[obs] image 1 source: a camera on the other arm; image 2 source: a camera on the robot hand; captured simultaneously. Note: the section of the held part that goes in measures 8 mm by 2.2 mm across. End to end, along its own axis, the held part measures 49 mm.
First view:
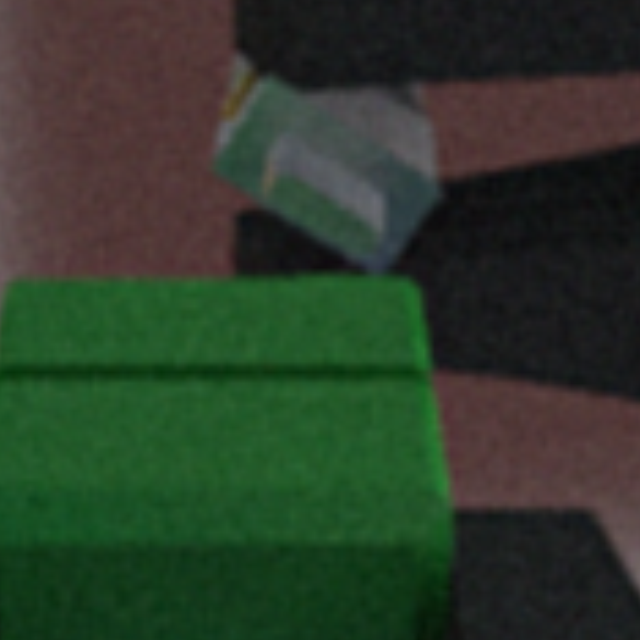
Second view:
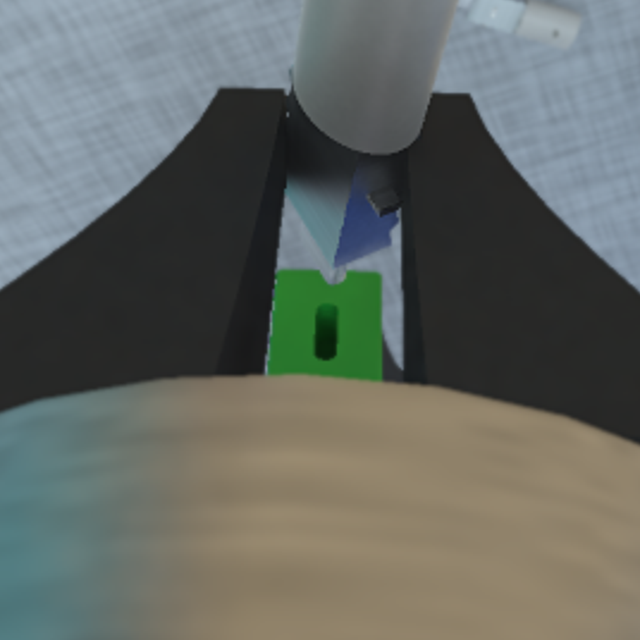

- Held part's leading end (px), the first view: (324, 215)
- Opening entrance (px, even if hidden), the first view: (210, 411)
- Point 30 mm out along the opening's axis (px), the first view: (214, 192)
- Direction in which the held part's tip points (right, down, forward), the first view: [-0.04, 0.41, -0.91]
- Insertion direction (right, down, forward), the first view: [0.00, 0.53, -0.85]
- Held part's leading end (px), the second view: (321, 257)
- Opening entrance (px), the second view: (326, 331)
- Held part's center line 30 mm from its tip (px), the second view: (360, 80)
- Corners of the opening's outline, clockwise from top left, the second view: (316, 303), (338, 304), (336, 360), (313, 359)
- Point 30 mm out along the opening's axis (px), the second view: (324, 190)
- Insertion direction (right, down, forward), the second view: [-0.01, 0.69, 0.72]
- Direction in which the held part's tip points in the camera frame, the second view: [-0.14, 0.65, 0.75]
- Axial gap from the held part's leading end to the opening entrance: 26.3 mm
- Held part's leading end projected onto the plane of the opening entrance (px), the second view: (324, 375)
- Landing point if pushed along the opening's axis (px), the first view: (340, 411)
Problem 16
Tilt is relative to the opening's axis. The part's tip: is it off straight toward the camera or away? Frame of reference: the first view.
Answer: Toward, by 8°.
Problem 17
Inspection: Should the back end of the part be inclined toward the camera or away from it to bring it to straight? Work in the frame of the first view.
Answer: The back end should be inclined 8° toward the camera.
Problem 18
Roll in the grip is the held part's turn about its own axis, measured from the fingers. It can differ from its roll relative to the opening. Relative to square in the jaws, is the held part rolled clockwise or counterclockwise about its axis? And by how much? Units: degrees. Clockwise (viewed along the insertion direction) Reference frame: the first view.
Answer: Counterclockwise, 31°
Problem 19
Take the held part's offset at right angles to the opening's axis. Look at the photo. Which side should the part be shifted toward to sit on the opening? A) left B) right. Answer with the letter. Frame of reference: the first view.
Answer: A
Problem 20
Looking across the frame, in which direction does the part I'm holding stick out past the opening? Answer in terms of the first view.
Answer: To the right.
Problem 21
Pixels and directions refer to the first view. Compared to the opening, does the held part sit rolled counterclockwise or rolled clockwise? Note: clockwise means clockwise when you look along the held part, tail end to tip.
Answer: Counterclockwise
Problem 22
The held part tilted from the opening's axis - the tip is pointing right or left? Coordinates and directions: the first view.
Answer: Left
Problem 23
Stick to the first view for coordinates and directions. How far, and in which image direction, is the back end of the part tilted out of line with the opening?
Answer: 2° to the right
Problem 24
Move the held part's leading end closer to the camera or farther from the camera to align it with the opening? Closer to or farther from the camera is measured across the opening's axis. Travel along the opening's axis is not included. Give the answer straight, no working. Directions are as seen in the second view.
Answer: Farther
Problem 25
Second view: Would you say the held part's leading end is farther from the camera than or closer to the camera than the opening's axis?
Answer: Closer
